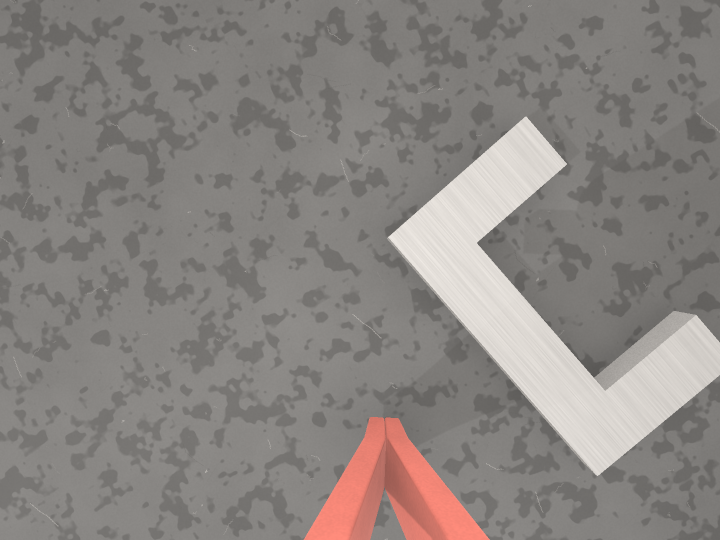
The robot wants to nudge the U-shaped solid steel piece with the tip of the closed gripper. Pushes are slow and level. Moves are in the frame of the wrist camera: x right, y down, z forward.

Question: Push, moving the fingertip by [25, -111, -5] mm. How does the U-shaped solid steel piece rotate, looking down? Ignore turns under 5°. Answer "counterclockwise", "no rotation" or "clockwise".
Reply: clockwise

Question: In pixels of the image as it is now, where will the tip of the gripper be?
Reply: [449, 158]

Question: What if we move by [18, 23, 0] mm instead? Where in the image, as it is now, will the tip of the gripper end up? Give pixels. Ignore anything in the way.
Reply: [429, 499]
